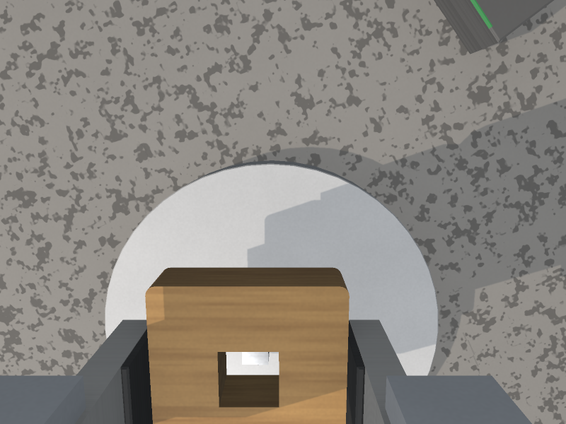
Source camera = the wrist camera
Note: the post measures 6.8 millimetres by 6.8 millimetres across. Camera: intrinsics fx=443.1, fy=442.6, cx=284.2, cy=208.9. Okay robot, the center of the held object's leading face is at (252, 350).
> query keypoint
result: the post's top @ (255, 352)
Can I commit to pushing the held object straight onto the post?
Yes. It's lined up and straight, so push it straight on.

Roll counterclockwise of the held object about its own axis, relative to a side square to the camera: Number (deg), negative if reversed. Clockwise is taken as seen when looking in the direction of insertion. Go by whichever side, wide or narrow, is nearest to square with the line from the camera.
8

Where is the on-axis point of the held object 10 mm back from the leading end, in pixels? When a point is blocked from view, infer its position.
(249, 371)

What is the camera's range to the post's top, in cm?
12.1 cm

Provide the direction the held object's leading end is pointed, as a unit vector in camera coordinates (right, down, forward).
[0.00, -0.18, 0.98]

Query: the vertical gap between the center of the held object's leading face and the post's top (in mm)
1.5

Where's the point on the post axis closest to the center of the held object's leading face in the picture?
(254, 355)

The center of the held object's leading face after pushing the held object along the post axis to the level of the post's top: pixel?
(253, 347)

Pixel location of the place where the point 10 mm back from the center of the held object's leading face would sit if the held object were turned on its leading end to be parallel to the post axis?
(249, 371)
